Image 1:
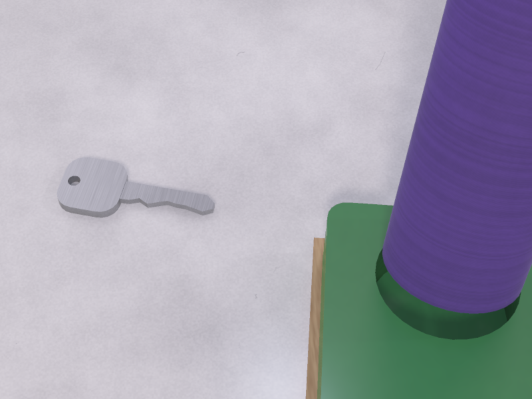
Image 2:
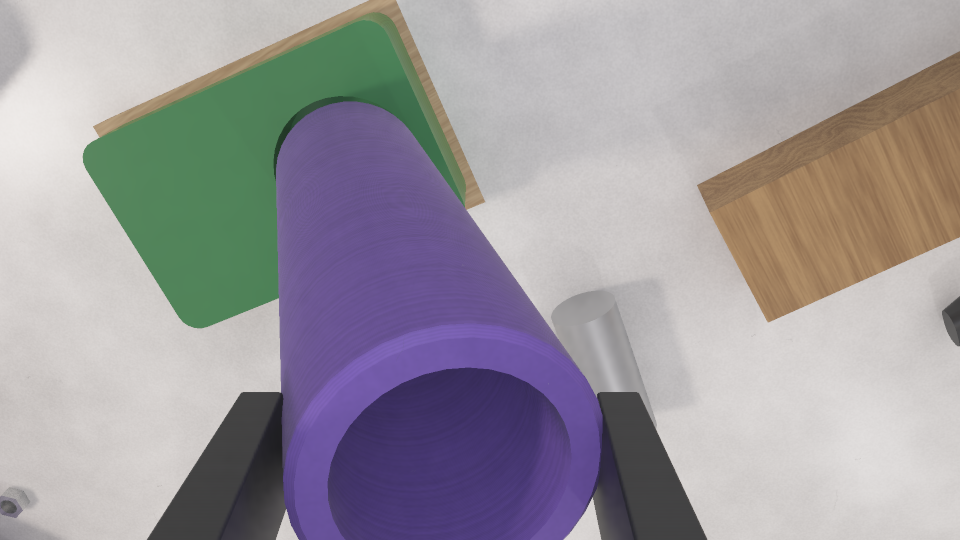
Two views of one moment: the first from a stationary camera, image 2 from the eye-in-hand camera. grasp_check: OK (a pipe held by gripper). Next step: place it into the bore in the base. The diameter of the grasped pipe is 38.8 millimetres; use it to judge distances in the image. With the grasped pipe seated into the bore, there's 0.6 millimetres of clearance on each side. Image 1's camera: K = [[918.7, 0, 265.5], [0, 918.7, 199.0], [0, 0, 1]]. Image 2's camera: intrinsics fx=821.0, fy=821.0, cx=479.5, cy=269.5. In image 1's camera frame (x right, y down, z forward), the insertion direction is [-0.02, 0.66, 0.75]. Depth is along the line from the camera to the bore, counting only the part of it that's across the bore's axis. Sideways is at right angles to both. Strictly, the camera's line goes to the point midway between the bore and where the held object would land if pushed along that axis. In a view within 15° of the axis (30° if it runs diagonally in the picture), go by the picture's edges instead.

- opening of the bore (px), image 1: [447, 277]
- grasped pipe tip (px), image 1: [452, 263]
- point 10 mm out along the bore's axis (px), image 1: [454, 255]
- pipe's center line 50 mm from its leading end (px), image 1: [503, 107]
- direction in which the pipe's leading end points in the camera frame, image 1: [-0.12, 0.79, 0.60]
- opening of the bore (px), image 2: [347, 170]
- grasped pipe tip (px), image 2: [351, 175]
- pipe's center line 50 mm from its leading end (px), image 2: [372, 238]
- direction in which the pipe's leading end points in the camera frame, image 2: [-0.23, -0.37, 0.90]
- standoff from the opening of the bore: 5 mm
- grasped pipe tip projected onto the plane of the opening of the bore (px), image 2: [354, 170]
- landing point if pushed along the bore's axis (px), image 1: [449, 273]

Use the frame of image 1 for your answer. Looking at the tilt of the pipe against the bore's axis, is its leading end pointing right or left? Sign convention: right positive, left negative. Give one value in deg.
-1

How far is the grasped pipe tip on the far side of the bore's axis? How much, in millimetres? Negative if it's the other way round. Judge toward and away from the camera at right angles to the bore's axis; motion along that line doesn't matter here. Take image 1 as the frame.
2

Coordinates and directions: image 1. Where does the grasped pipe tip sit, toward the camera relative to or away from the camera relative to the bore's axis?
away

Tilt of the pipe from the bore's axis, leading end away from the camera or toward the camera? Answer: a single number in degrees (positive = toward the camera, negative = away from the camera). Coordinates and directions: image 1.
13

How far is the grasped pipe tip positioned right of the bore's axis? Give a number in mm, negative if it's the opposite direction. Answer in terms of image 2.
1

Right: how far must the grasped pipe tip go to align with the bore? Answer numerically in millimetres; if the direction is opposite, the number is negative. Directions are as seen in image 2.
-1
